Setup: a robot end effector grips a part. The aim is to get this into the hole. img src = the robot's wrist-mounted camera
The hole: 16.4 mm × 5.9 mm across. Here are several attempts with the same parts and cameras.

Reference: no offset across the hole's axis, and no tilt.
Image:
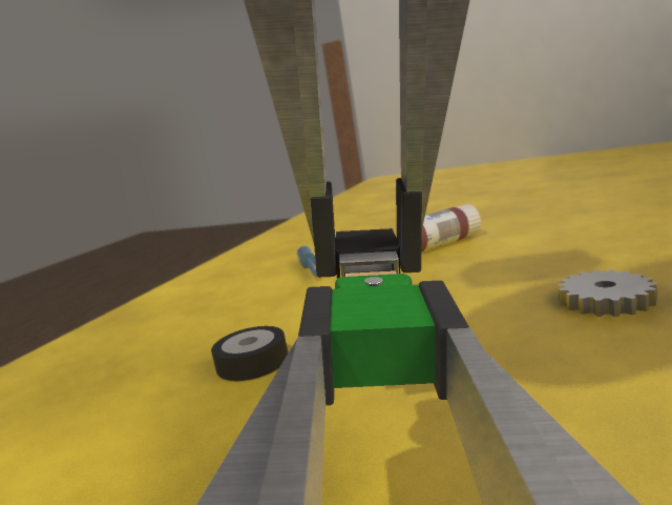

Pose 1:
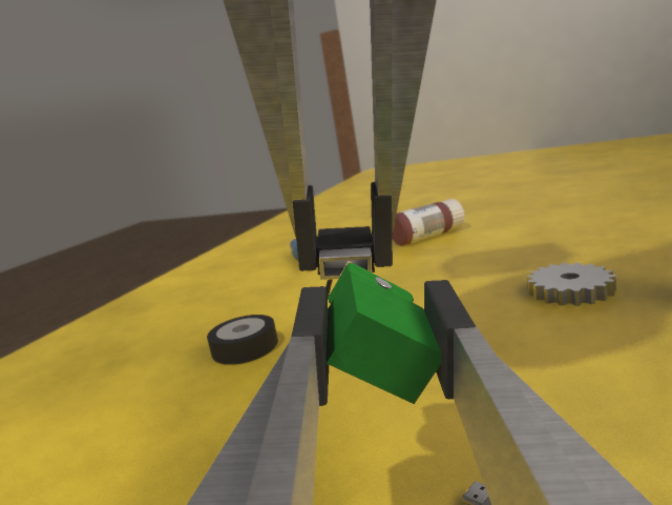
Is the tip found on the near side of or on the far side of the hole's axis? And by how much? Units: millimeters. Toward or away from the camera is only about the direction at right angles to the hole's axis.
Near side, 5.3 mm

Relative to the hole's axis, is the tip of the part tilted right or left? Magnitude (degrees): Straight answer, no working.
Left, 3°

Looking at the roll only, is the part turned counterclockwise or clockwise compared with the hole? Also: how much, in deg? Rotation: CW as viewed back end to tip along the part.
Clockwise, 32°
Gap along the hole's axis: 27.3 mm
